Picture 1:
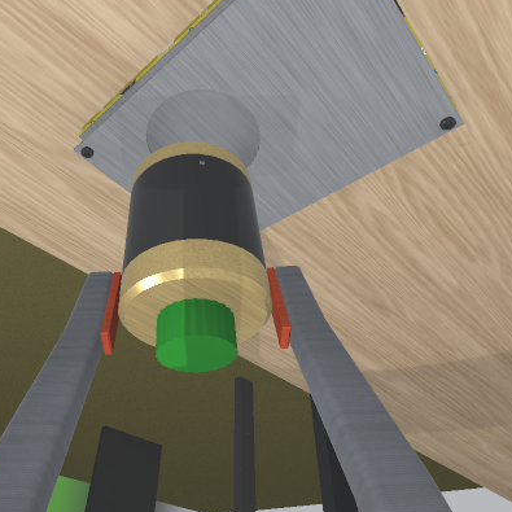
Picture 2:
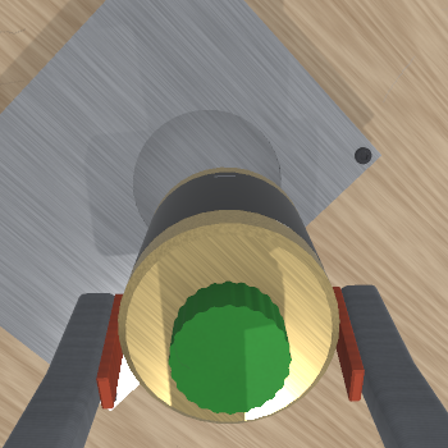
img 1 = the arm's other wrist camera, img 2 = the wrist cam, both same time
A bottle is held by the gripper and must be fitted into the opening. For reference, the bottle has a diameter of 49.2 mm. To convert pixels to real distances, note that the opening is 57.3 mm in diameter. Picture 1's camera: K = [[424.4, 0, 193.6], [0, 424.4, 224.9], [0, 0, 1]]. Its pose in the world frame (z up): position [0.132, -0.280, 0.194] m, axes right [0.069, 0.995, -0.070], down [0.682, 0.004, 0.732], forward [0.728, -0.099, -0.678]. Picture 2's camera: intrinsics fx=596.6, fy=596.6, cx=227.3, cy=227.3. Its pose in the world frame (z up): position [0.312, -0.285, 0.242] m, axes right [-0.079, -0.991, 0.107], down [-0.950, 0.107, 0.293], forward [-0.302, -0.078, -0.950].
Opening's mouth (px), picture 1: [202, 141]
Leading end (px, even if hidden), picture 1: [191, 187]
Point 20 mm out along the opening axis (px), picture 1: [200, 166]
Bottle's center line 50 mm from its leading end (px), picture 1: [194, 286]
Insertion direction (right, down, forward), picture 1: [0.07, -0.73, 0.68]
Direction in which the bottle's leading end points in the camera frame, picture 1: [-0.02, -0.73, 0.68]
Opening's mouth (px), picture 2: [208, 185]
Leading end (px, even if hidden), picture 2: [226, 241]
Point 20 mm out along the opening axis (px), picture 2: [212, 197]
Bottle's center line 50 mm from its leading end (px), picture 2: [228, 308]
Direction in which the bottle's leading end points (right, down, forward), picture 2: [-0.01, -0.30, 0.95]
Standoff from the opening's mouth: 44.0 mm
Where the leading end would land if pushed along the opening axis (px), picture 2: [214, 206]
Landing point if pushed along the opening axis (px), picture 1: [198, 126]
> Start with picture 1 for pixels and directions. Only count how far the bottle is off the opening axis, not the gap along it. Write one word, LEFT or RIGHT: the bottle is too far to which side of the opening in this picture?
LEFT
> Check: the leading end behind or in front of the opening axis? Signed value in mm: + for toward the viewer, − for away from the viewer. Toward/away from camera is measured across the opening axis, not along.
+8.3
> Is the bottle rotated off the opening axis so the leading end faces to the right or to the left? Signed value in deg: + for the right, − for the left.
-5
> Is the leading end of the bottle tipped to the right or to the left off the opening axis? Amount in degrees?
Left, 5°
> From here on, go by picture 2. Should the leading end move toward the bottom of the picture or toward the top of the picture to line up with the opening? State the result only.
Up
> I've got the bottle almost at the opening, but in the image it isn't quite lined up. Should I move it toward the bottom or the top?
top
